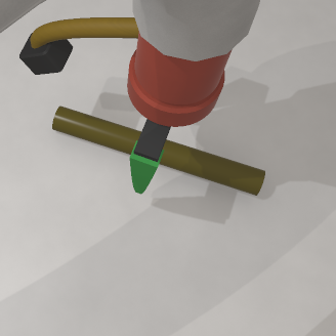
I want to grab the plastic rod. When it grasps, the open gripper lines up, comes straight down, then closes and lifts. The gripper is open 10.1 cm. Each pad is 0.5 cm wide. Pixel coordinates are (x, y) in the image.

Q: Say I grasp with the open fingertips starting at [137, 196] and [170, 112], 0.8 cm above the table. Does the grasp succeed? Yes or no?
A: Yes
